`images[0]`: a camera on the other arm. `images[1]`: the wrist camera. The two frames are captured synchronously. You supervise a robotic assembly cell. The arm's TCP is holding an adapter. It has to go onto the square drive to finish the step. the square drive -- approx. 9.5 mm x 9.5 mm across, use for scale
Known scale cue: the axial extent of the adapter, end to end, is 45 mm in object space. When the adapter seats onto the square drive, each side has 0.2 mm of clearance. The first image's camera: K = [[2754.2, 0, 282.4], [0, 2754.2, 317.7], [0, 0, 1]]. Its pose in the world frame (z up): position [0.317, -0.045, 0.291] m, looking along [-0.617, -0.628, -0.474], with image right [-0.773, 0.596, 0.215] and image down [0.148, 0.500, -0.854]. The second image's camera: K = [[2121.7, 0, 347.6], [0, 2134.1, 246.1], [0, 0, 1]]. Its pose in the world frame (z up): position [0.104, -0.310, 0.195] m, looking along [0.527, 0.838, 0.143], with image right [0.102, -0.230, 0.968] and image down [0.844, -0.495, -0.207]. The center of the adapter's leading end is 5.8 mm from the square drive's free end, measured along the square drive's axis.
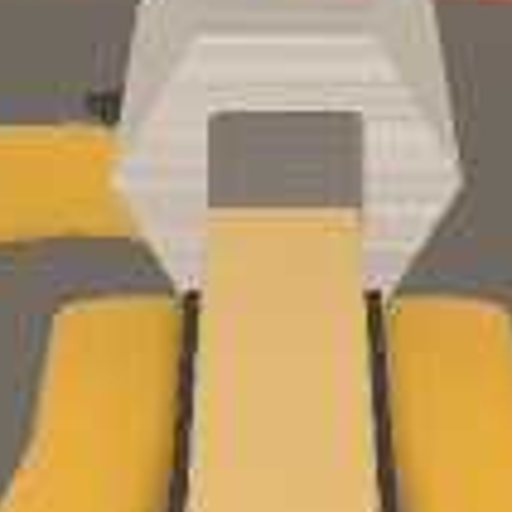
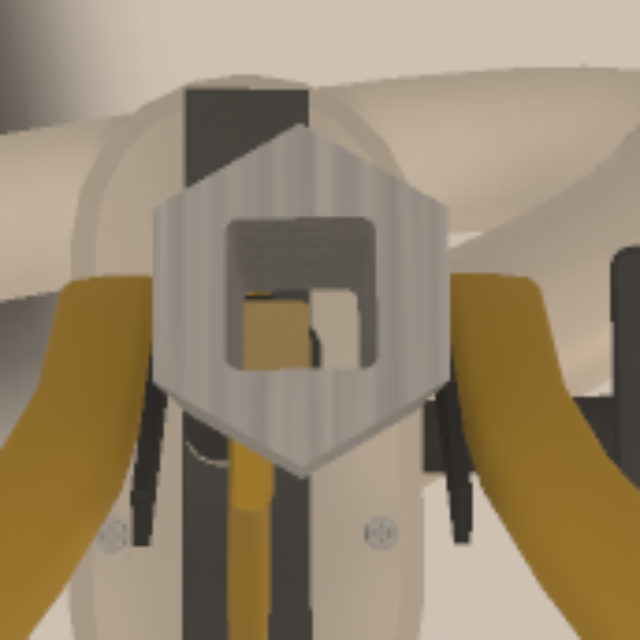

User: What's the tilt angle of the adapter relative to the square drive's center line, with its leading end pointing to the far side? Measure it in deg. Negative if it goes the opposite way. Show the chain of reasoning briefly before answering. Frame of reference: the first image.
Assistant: Leading end at [285, 184]
30 mm back along its center line: [286, 40]
If it were straight, that would be at [285, 29]
The difference has a component of 11.1 px to the far side
At about 12.96 px/mm, that's 11.1 / 12.96 = 0.9 mm
Its tail end leans asin(0.9 / 30) = 2° that way, so its leading end points to the near side
=> -2
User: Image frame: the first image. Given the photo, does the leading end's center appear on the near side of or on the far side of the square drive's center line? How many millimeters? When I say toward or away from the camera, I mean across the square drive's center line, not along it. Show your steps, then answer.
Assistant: Leading end at [285, 184], square drive at [282, 277]
Gap along the axis ≈ 5.8 mm
Pushed straight on, it lands at [285, 221]
Its miss has a component of 56.8 px to the near side
Scale that way ≈ 14.85 px/mm
Offset = 56.8 / 14.85 = 3.8 mm
=> 3.8 mm to the near side
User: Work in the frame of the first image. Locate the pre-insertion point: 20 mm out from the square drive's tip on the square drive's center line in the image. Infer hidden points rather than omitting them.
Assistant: [282, 158]
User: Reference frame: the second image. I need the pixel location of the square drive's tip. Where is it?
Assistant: [256, 355]
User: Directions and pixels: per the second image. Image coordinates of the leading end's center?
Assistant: [301, 347]
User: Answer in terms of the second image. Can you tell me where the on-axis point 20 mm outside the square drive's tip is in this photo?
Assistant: [258, 336]
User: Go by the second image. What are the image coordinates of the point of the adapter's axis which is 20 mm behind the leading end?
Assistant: [301, 327]
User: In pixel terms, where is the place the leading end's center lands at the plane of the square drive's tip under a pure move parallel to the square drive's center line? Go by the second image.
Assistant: [299, 353]
